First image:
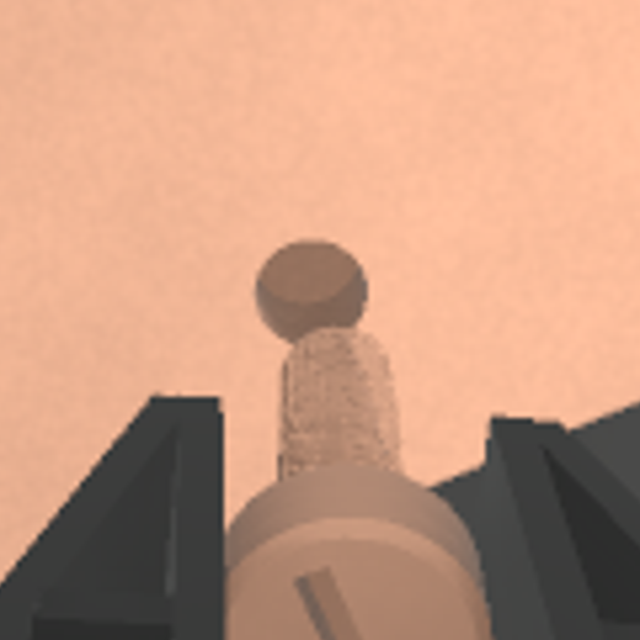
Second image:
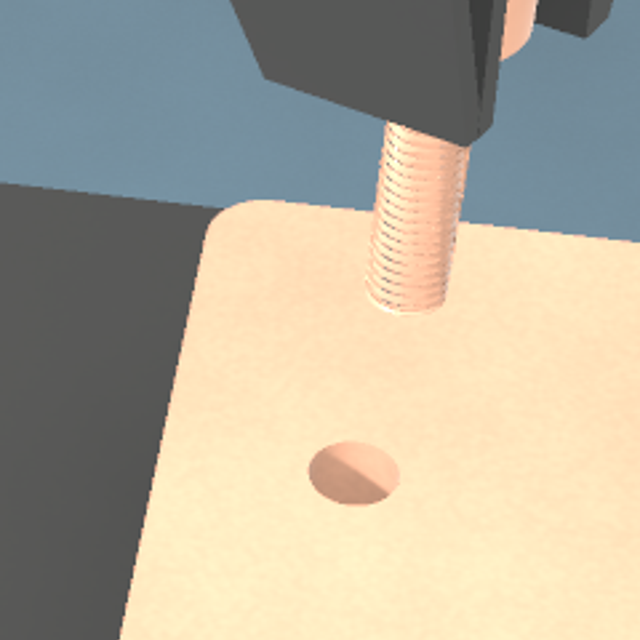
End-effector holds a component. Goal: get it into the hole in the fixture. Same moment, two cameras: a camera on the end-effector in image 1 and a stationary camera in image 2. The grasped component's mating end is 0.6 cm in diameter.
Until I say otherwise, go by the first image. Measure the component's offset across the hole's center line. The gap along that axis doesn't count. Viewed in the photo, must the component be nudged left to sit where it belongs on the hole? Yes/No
Yes
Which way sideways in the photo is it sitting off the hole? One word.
right
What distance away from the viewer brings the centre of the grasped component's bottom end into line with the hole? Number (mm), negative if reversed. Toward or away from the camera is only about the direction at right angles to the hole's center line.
2
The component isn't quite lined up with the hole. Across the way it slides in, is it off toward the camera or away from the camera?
toward
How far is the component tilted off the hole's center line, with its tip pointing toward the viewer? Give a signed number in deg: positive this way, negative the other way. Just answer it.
-1
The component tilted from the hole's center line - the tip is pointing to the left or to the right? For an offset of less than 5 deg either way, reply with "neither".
neither
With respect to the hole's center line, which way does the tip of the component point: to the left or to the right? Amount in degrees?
Right, 2 deg
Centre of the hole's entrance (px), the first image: (311, 293)
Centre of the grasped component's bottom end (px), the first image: (336, 377)
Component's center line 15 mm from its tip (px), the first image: (342, 496)
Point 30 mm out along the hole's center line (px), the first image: (338, 500)
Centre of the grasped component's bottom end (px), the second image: (405, 292)
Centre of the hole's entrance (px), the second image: (353, 473)
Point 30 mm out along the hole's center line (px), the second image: (387, 174)
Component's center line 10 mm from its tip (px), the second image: (421, 183)
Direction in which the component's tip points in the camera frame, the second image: [0.04, 0.71, 0.71]
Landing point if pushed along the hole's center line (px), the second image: (380, 490)
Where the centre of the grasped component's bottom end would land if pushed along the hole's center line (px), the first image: (318, 253)
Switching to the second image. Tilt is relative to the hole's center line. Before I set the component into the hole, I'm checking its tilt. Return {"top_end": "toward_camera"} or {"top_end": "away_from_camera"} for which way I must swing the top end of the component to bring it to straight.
{"top_end": "toward_camera"}
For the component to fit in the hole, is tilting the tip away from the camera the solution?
Yes
